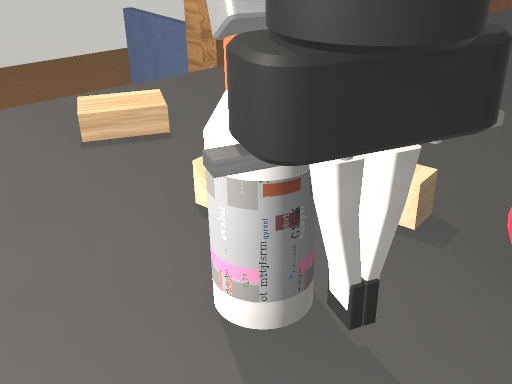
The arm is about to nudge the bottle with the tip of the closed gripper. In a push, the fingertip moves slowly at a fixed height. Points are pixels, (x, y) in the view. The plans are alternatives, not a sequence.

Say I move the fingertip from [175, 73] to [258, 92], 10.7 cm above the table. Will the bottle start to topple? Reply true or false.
true

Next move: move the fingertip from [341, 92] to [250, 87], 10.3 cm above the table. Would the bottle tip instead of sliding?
Yes

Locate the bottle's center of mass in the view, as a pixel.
[261, 200]
